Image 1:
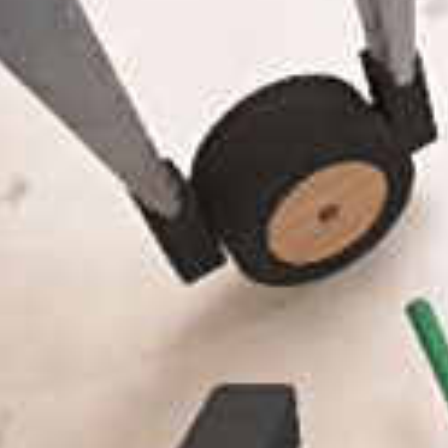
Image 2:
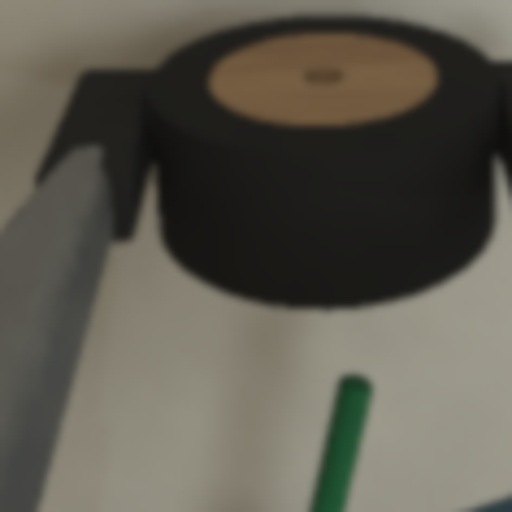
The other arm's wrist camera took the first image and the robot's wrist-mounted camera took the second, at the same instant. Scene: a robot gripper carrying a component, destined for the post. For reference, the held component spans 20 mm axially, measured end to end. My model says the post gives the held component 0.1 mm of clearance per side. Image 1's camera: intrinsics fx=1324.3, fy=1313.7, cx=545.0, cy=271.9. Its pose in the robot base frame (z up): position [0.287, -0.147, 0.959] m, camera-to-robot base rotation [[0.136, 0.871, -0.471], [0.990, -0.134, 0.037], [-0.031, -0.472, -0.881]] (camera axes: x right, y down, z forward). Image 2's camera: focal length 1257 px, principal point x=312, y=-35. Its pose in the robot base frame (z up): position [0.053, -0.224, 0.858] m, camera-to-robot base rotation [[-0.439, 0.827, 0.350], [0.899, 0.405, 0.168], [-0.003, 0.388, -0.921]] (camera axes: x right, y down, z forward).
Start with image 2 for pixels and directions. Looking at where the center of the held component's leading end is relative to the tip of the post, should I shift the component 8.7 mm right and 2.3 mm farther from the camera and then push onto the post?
No. Swing the component's back end 12° right and 3° closer to the camera, pivoting on its leading end. Then make that move, and push it straight on.
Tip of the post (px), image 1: x=415, y=303
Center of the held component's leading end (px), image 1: x=328, y=214
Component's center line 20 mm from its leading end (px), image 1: x=283, y=154
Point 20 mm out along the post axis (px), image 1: x=380, y=226
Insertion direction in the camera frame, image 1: [0.41, 0.80, -0.44]
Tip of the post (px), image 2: x=356, y=381
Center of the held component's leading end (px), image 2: x=326, y=218
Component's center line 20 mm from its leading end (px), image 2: x=323, y=79
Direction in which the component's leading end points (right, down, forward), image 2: [0.03, 0.95, 0.32]
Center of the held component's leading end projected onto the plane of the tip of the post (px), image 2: x=293, y=378
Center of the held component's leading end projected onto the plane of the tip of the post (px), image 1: x=374, y=317
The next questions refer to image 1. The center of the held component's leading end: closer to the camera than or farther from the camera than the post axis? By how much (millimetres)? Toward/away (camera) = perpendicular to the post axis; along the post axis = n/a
Closer, 1.5 mm
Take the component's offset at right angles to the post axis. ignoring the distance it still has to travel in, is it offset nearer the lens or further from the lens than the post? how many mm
nearer the lens, 1.5 mm
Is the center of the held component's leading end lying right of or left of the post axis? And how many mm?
Left, 8.9 mm
